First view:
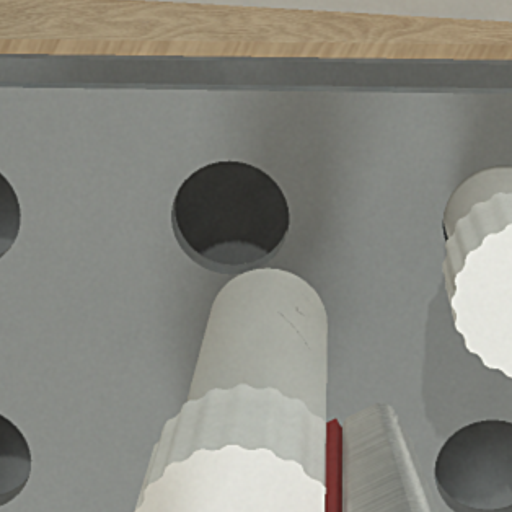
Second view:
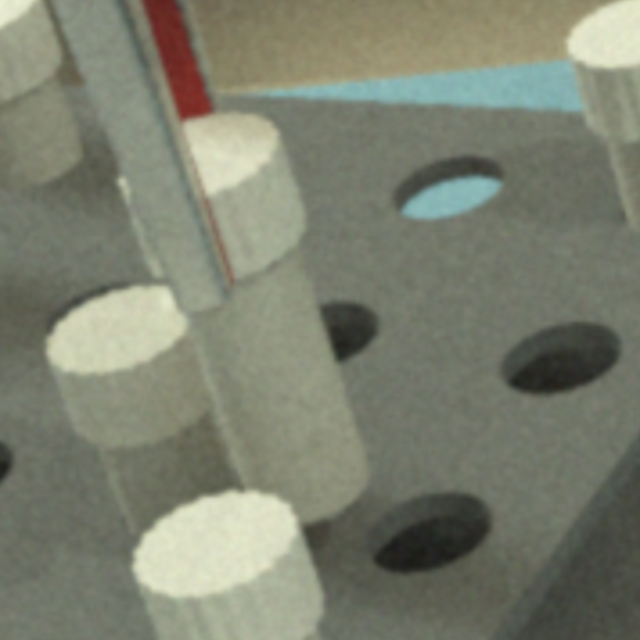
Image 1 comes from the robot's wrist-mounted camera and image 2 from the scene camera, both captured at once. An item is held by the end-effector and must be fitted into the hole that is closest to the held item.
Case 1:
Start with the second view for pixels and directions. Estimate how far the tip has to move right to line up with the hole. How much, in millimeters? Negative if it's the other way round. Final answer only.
13.1
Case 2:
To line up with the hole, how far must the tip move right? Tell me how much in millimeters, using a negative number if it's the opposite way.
13.1
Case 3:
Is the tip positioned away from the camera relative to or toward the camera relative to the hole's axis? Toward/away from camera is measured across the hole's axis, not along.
away
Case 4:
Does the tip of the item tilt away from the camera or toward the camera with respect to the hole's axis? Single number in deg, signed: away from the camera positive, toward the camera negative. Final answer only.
0
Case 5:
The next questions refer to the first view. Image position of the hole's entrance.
(230, 218)
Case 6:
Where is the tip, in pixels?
(268, 321)
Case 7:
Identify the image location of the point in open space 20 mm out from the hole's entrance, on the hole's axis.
(216, 266)
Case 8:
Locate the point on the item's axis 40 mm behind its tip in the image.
(247, 473)
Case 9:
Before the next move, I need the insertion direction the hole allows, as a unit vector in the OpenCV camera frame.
[0.04, -0.20, 0.98]
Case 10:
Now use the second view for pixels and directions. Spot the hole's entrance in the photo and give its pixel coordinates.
(428, 531)
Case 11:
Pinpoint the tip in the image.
(311, 491)
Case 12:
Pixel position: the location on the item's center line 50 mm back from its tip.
(204, 174)
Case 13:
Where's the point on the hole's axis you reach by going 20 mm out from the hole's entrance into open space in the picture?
(390, 411)
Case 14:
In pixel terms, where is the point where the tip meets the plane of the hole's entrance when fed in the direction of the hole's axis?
(331, 551)
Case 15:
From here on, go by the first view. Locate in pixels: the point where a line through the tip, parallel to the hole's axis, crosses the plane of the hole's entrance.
(272, 294)
